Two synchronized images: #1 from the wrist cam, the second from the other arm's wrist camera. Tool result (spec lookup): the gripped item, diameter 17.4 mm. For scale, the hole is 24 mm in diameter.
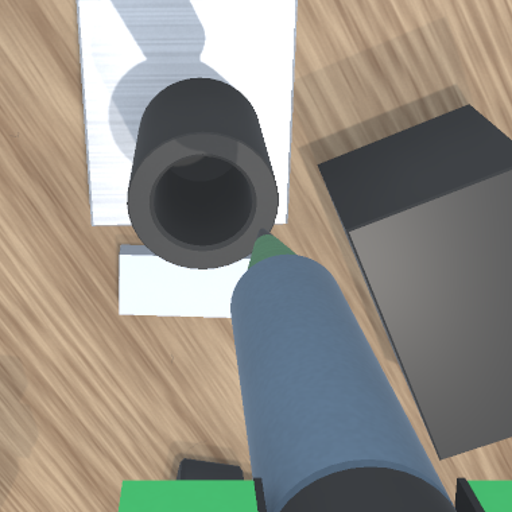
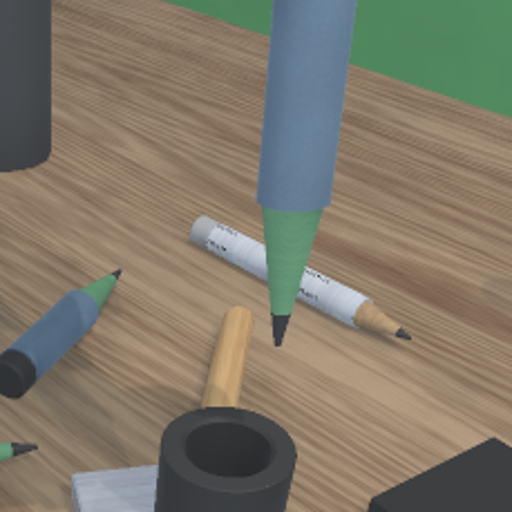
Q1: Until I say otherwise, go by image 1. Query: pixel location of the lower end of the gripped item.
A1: [262, 232]
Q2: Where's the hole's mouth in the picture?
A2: [203, 203]
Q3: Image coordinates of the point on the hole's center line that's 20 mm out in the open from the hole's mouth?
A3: [205, 243]
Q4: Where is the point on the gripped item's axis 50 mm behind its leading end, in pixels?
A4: [298, 346]
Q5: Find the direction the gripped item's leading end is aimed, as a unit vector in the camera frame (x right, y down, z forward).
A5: [0.00, -0.21, 0.98]
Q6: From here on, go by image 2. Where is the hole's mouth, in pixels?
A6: [228, 446]
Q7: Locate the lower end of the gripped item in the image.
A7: [277, 345]
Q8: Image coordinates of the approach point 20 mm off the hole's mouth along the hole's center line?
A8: [237, 386]
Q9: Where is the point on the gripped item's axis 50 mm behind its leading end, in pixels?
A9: [299, 144]
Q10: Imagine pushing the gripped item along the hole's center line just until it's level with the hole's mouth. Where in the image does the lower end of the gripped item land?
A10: [262, 427]
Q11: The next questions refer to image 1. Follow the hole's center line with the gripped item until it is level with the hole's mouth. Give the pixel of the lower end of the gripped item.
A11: [251, 179]
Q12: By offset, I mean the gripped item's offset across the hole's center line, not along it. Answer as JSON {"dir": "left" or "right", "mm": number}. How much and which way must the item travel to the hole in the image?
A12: {"dir": "left", "mm": 12.3}
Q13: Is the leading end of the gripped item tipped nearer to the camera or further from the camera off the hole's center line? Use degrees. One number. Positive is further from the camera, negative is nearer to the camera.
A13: 10
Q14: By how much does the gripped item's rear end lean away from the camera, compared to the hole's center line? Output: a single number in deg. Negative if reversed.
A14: -10
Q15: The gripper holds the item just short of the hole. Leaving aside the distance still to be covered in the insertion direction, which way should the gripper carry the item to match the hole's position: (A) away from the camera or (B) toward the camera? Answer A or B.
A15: A
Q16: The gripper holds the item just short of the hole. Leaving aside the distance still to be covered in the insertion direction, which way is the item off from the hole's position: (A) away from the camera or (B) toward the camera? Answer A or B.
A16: B
